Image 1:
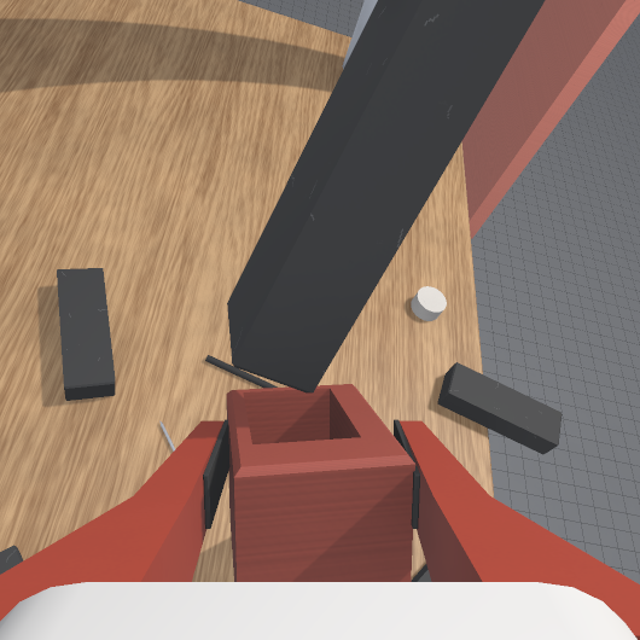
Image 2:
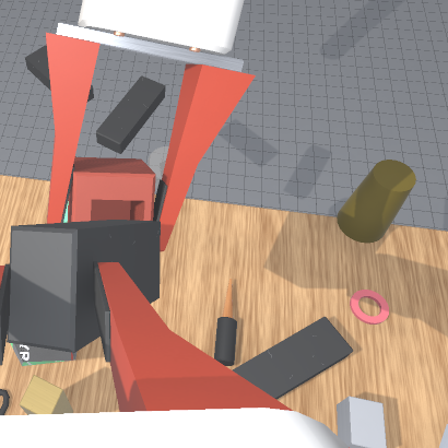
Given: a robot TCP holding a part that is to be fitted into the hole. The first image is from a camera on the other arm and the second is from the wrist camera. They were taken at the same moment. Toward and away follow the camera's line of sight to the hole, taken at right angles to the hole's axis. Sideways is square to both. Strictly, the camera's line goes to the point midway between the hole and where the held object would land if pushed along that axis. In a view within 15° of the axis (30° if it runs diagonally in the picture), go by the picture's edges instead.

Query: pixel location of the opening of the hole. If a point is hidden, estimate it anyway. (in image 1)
(296, 412)
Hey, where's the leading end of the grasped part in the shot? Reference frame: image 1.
(265, 348)
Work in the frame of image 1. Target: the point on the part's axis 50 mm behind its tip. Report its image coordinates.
(358, 175)
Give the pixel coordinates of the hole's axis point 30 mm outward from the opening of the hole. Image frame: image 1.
(295, 300)
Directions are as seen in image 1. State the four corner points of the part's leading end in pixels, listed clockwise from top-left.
(229, 310), (289, 333), (305, 392), (234, 367)
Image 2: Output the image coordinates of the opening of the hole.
(116, 238)
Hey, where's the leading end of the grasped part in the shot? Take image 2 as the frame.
(137, 257)
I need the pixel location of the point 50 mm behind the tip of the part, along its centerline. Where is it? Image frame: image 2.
(101, 268)
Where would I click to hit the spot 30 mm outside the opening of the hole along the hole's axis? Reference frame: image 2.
(125, 260)
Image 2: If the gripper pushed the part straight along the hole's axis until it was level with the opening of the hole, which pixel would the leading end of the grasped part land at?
(131, 244)
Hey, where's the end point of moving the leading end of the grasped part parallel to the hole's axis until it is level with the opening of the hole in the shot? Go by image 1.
(266, 410)
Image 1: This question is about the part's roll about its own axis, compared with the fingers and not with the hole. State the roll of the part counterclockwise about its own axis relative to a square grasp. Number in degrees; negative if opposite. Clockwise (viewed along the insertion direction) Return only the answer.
-4
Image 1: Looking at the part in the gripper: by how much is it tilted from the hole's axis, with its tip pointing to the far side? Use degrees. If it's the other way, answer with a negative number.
12
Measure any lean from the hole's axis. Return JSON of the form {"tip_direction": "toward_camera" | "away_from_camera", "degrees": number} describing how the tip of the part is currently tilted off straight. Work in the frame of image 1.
{"tip_direction": "away_from_camera", "degrees": 12}
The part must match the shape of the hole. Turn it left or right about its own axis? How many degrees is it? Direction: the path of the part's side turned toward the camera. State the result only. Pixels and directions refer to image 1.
left, 3 deg
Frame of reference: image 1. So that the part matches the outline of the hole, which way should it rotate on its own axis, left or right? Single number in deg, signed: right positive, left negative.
-3
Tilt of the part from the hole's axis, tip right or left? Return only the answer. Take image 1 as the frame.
left
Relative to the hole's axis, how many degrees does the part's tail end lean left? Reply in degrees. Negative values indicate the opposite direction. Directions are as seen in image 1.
-27
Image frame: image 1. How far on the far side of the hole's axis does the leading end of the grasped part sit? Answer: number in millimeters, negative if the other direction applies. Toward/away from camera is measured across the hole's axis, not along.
2
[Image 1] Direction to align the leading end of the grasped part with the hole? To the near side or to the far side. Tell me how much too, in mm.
near side, 2 mm
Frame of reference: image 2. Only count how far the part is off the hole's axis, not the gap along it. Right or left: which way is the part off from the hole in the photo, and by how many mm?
Right, 6 mm
